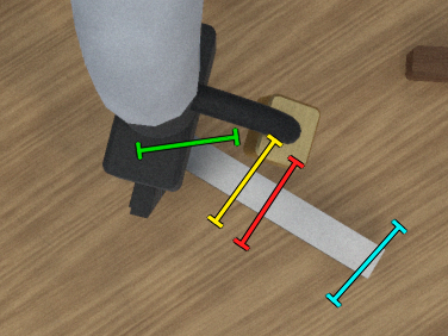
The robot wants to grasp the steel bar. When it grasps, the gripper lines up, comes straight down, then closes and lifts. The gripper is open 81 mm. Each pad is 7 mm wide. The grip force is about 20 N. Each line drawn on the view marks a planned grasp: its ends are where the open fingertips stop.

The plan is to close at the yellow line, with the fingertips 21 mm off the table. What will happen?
The fingers miss it, and close on air.
